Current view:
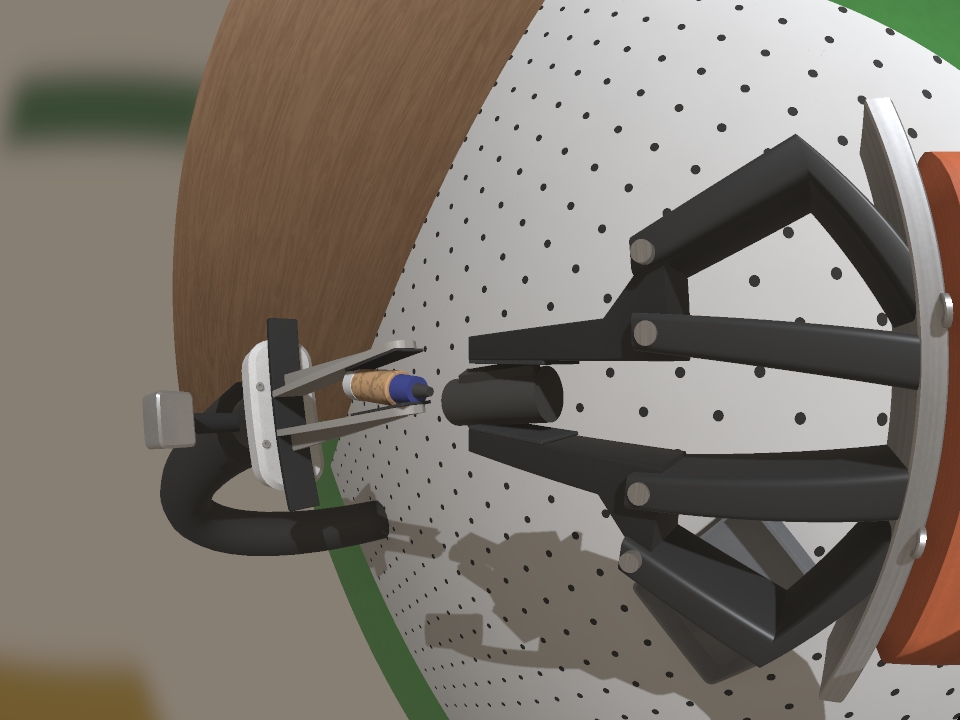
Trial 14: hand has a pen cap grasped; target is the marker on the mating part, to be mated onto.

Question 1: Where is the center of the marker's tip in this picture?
(430, 391)
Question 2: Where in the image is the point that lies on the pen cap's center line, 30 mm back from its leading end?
(538, 395)
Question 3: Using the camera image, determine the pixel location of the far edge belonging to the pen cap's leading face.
(473, 403)
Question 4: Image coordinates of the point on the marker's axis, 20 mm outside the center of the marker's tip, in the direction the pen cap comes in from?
(477, 396)
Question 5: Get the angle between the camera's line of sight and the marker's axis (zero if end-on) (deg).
41°
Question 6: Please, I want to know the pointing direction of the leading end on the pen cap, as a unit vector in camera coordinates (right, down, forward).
[-0.75, 0.14, 0.65]
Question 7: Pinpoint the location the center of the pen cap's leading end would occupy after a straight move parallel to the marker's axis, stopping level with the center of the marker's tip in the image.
(442, 400)
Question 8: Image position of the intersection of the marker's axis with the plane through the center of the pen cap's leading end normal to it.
(445, 393)
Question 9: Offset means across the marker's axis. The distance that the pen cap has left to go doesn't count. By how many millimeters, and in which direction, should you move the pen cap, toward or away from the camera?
6 mm toward the camera
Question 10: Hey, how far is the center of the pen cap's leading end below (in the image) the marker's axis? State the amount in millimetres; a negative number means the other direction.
2
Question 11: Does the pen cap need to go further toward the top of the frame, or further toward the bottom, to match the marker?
Further toward the top
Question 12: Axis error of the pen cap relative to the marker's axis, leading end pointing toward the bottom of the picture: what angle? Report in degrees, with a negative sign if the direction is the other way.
8
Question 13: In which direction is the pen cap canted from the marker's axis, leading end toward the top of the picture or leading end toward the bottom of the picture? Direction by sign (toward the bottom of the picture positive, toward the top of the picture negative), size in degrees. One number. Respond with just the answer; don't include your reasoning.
8
